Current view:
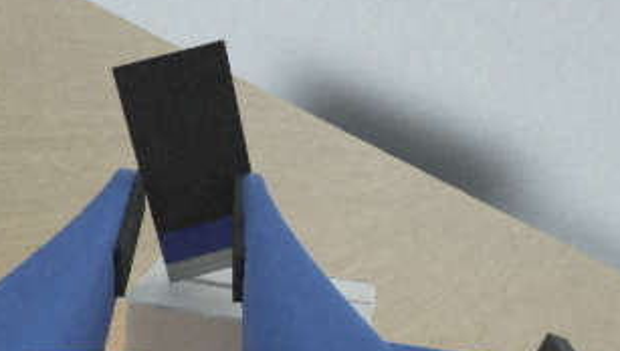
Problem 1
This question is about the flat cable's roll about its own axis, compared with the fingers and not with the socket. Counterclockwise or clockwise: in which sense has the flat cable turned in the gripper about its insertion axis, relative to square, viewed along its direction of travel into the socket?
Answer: Counterclockwise
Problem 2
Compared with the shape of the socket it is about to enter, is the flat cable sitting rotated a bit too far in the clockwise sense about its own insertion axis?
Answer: No
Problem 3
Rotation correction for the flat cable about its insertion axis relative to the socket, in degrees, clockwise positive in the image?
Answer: +22
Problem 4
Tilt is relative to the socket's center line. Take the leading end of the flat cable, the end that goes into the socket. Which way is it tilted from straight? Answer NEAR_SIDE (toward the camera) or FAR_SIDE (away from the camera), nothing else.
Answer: FAR_SIDE
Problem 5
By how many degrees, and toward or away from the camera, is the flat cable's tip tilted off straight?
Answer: 8 degrees, away from the camera.
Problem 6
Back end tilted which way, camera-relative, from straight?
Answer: Toward the camera.
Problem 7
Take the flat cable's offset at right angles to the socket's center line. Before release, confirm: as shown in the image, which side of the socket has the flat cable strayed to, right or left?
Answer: Left
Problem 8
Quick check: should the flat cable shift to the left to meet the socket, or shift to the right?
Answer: It should shift to the right.
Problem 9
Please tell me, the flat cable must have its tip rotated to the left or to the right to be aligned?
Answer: To the left.
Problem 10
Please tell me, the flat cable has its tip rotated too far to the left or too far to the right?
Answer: Too far to the right.
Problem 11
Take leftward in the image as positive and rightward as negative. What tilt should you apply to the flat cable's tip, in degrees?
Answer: 16°
